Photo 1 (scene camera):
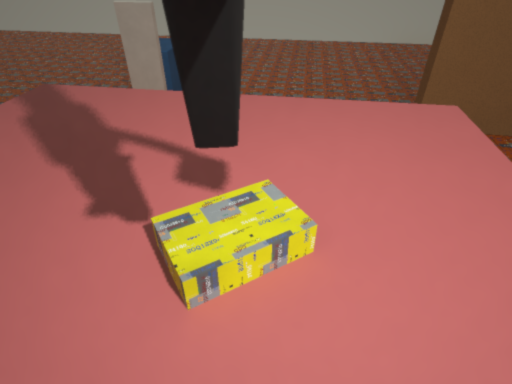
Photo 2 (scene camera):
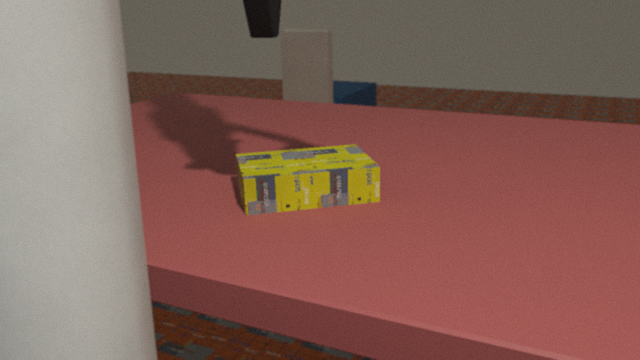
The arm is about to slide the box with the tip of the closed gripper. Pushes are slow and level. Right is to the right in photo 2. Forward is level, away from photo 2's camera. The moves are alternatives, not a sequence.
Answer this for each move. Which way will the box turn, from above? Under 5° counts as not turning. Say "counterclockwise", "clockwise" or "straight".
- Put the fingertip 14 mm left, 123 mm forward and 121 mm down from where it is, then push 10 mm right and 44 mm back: counterclockwise
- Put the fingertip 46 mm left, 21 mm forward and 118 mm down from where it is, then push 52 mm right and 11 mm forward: counterclockwise
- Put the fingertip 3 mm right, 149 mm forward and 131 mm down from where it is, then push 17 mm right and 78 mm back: straight
